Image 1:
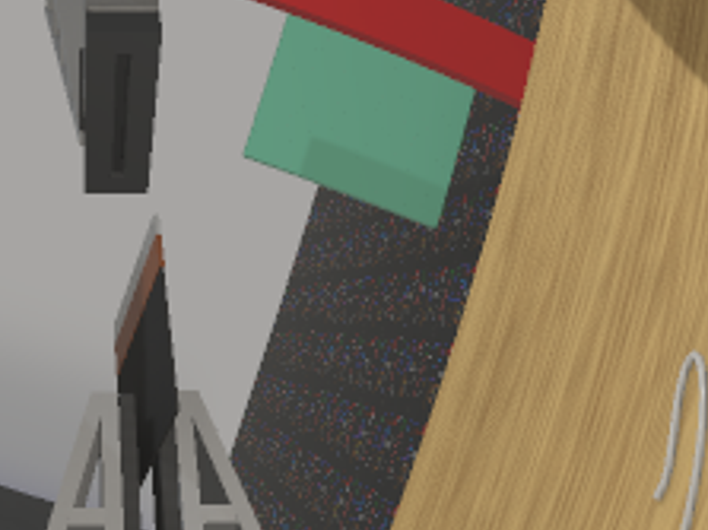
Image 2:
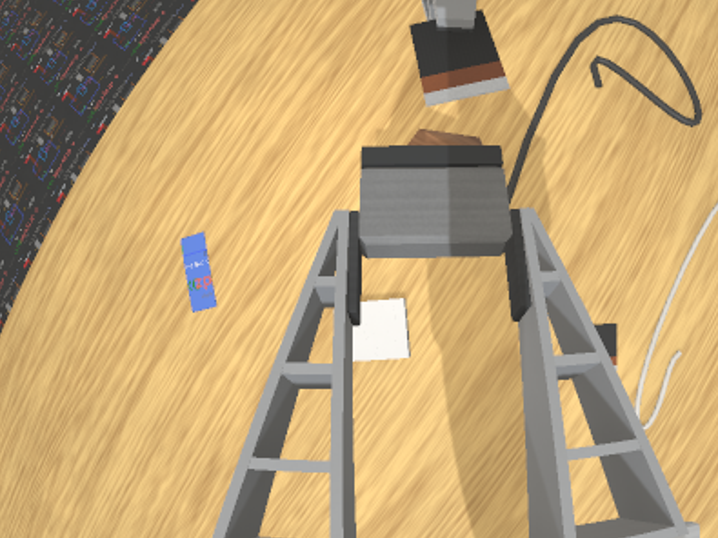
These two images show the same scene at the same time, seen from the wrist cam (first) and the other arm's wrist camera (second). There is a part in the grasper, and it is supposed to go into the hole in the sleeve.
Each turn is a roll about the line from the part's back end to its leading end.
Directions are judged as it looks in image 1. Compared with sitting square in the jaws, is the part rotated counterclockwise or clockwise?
Clockwise

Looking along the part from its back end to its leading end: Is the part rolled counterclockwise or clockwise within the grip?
Clockwise

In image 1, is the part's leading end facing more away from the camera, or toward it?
Away

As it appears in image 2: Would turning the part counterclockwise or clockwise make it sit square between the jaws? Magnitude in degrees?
Clockwise, 12.1°

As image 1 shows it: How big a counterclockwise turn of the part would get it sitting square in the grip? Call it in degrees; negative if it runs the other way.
12.1
